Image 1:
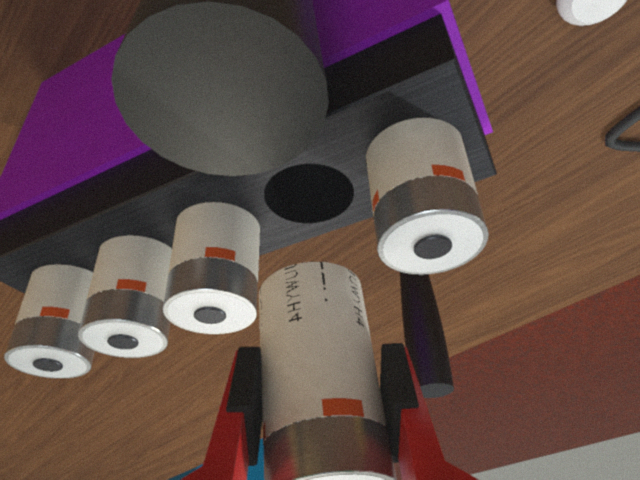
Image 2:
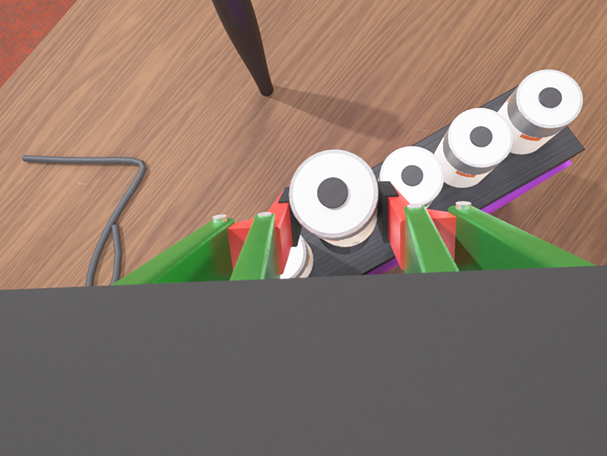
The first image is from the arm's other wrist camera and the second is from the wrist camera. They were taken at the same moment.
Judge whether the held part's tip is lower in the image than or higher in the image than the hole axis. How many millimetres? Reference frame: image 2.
Lower, 1.0 mm
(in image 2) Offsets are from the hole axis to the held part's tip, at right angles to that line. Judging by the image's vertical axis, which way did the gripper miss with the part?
Down
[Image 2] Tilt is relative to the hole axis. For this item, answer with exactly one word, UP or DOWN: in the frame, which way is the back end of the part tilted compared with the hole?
DOWN
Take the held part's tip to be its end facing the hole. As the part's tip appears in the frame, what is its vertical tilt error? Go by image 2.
Tip tilted up
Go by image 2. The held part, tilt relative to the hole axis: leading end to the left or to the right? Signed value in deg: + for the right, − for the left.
+4
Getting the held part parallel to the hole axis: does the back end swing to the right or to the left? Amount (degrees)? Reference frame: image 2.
Right, 4°
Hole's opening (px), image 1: [309, 195]
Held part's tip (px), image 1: [310, 292]
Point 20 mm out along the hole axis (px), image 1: [310, 238]
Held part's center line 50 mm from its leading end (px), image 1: [326, 449]
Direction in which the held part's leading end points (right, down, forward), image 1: [-0.09, -0.76, 0.64]
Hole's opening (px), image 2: [344, 227]
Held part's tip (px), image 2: [344, 214]
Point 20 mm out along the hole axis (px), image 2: [343, 221]
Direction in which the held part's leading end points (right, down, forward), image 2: [0.17, 0.10, 0.98]
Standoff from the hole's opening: 42.4 mm
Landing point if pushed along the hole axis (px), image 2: [345, 228]
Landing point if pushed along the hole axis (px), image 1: [307, 193]
